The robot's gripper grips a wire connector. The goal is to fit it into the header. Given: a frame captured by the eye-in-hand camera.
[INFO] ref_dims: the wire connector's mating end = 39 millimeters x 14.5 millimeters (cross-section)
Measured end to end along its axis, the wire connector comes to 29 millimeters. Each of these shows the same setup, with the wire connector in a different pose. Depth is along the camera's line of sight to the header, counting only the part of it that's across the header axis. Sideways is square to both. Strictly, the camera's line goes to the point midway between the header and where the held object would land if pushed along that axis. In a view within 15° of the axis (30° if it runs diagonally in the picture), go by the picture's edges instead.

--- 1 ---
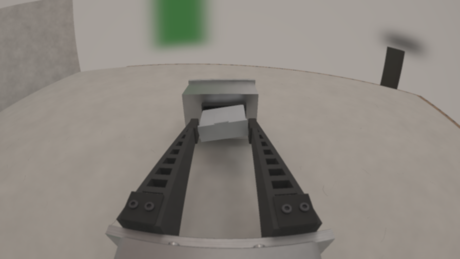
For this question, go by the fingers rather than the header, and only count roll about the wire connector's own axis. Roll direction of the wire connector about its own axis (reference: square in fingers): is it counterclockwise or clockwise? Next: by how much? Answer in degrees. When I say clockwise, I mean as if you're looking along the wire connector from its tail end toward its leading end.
Counterclockwise, 9.3°
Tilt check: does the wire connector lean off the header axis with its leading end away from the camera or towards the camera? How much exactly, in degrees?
Towards, 2.6°
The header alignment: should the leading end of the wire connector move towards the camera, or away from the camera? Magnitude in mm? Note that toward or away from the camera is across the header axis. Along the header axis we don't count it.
Away, 0.2 mm
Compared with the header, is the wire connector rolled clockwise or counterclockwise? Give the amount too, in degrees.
Counterclockwise, 9.3°
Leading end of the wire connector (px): (223, 114)
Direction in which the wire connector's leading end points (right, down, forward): [-0.01, -0.54, 0.84]

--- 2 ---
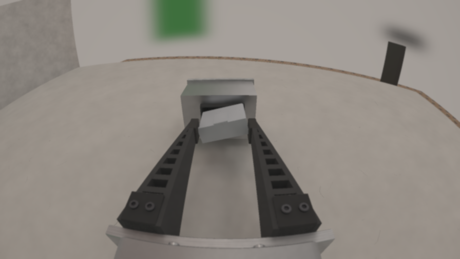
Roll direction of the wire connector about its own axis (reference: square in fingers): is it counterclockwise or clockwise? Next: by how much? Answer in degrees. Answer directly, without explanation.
Counterclockwise, 14.1°
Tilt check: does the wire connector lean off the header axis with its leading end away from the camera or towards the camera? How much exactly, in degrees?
0.0°
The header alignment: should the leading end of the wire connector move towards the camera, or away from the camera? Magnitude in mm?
Away, 1.6 mm
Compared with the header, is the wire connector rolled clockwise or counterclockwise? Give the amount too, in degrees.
Counterclockwise, 14.1°
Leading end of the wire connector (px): (224, 114)
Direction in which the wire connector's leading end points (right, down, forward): [0.00, -0.53, 0.85]

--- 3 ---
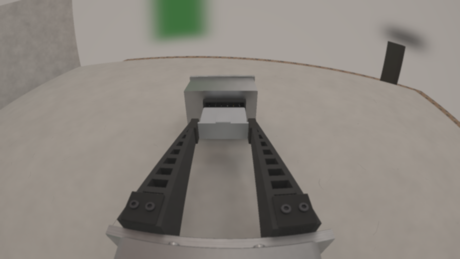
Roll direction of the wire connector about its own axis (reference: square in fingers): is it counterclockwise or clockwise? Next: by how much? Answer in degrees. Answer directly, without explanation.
0.0°
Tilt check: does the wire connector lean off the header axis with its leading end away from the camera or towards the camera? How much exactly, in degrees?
0.0°
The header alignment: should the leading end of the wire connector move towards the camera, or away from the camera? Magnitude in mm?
0.0 mm
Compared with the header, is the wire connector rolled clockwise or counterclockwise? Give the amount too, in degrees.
0.0°
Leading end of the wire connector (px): (224, 114)
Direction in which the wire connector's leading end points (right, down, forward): [0.00, -0.53, 0.85]

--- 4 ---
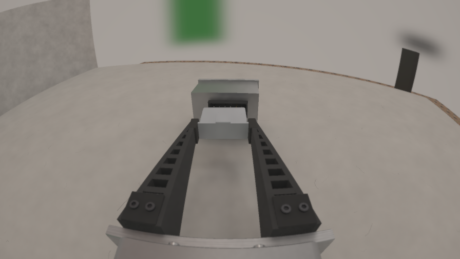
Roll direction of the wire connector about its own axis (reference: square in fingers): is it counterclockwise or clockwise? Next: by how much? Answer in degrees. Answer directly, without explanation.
0.0°
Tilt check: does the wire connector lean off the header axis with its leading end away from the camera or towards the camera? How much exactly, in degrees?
Towards, 0.5°
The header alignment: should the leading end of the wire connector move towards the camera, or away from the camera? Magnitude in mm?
Away, 6.3 mm
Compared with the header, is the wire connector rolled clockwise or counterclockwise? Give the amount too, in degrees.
Clockwise, 0.9°
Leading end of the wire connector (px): (224, 114)
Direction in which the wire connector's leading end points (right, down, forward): [0.00, -0.53, 0.85]

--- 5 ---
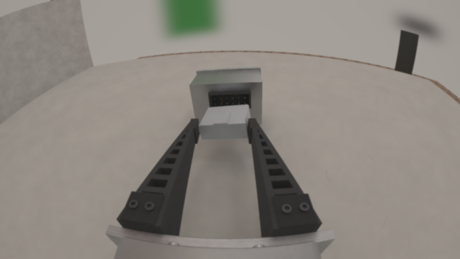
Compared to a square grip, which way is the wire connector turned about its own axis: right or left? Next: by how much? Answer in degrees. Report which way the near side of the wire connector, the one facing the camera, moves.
Left, 11.4°
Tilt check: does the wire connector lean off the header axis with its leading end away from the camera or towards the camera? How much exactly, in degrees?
Towards, 5.0°
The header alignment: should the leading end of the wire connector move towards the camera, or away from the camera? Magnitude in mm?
Towards, 3.3 mm
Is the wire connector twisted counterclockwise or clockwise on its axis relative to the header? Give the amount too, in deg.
Counterclockwise, 7.0°
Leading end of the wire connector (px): (229, 112)
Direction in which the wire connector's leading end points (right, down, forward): [0.19, -0.61, 0.77]

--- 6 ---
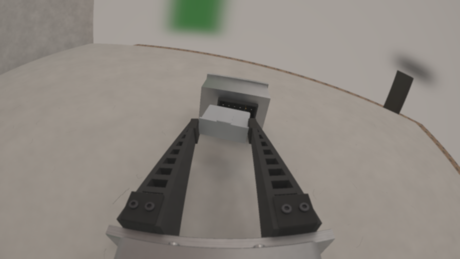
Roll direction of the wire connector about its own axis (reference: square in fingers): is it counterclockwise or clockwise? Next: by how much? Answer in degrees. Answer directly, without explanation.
Clockwise, 8.2°
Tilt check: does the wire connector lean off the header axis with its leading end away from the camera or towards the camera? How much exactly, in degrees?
Away, 0.3°
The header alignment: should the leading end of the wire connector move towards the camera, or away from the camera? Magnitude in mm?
Away, 3.9 mm
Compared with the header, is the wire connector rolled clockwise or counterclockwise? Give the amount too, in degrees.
Counterclockwise, 0.5°
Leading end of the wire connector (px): (228, 115)
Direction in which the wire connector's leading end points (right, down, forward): [0.17, -0.50, 0.85]

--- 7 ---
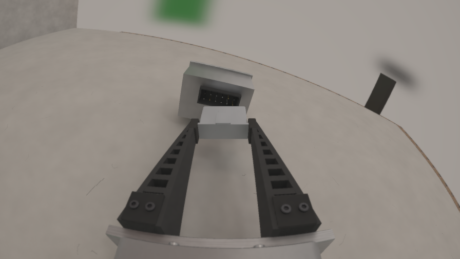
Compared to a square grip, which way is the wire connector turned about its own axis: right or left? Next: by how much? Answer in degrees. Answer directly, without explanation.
0.0°
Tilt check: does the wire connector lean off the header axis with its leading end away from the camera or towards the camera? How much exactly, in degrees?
Towards, 2.8°
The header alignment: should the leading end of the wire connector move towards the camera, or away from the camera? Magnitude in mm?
Towards, 4.7 mm
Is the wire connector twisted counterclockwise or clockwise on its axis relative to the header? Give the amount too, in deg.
Counterclockwise, 13.9°
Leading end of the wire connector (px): (224, 112)
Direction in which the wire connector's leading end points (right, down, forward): [0.01, -0.59, 0.81]

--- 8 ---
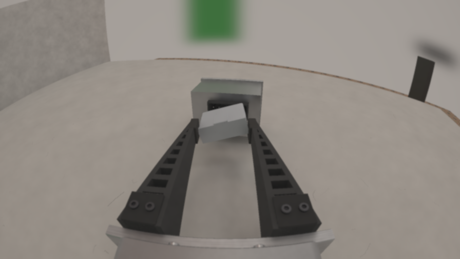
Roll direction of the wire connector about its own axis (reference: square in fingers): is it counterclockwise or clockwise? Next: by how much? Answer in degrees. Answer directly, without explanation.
Counterclockwise, 15.3°
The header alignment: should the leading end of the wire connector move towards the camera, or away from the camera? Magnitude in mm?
Away, 4.0 mm
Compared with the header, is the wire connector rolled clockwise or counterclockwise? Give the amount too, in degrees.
Counterclockwise, 15.3°
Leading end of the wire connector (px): (224, 114)
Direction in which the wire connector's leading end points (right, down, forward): [0.00, -0.53, 0.85]
